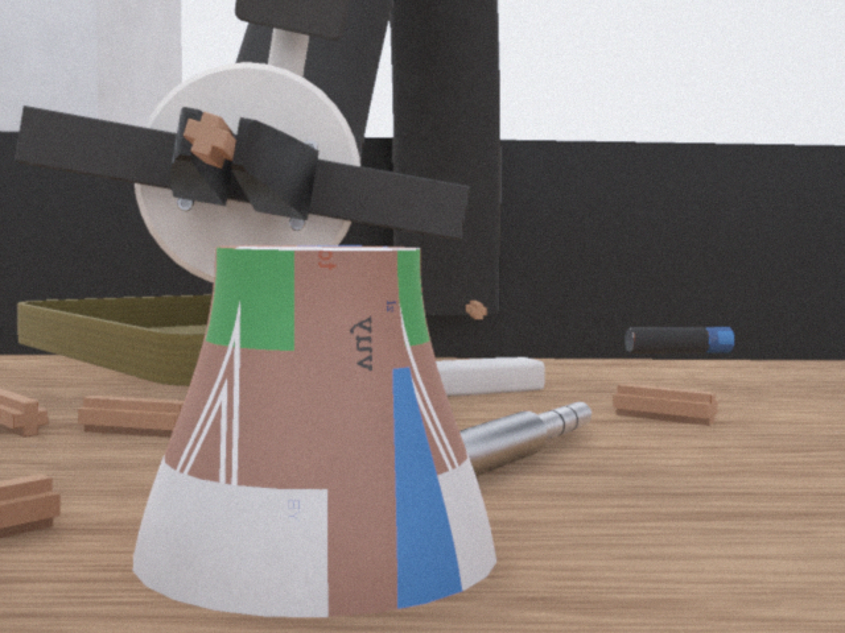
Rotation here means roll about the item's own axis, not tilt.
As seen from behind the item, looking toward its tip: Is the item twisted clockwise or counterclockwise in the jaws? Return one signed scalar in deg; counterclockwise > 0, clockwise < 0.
9
